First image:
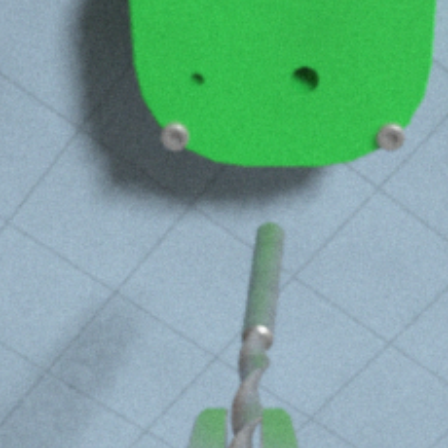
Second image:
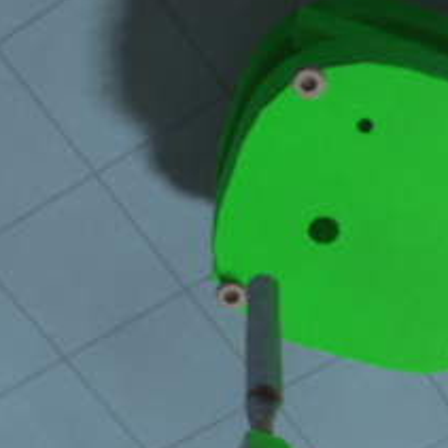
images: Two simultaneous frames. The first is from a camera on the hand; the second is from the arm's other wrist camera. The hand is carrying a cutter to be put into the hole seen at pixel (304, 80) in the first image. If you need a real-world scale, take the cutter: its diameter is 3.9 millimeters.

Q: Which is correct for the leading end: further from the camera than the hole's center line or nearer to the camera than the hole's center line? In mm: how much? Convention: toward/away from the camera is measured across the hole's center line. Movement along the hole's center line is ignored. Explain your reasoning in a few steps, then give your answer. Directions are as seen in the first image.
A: The first image: leading end at (270, 233), hole at (304, 80)
The second image: leading end at (262, 287), hole at (323, 230)
Let g be the gap along the axis, d the offset away from the first image's camera, and s the offset to the right in the first image
s ≈ -4.4 mm
In the first image it looks 20.0 mm out along the axis: 0.42 g + 0.91 d + 0.02 s = 20.0
In the second image it looks 6.2 mm out along the axis: 0.49 g - 0.33 d + 0.81 s = 6.2
Solving: g = 26.5 mm, d = 9.8 mm
Final answer: Further, 9.8 mm

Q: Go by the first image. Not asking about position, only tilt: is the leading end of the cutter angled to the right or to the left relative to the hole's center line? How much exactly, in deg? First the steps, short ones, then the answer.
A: Leading end at (270, 233)
30 mm back along its center line: (254, 364)
If it were straight, that would be at (266, 364)
The difference has a component of 12.3 px to the left
At about 8.4 px/mm, that's 12.3 / 8.4 = 1.5 mm
Its back end leans asin(1.5 / 30) = 3° that way, so its leading end points to the right
Final answer: Right, 3°

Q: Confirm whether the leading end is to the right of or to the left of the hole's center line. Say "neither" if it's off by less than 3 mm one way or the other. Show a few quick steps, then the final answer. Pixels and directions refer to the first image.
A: Leading end at (270, 233), hole at (304, 80)
Gap along the axis ≈ 26.5 mm
Pushed straight in, it lands at (273, 141)
Its miss has a component of 30.0 px to the left
Scale that way ≈ 6.79 px/mm
Offset = 30.0 / 6.79 = 4.4 mm
Final answer: Left
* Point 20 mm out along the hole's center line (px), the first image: (304, 145)
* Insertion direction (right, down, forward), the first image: [0.02, -0.65, 0.76]
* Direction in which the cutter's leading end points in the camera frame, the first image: [0.07, -0.65, 0.76]
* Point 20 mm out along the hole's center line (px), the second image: (327, 311)
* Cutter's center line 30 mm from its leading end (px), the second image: (264, 428)
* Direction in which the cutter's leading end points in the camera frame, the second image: [-0.02, -0.59, 0.80]
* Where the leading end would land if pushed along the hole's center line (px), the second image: (264, 179)
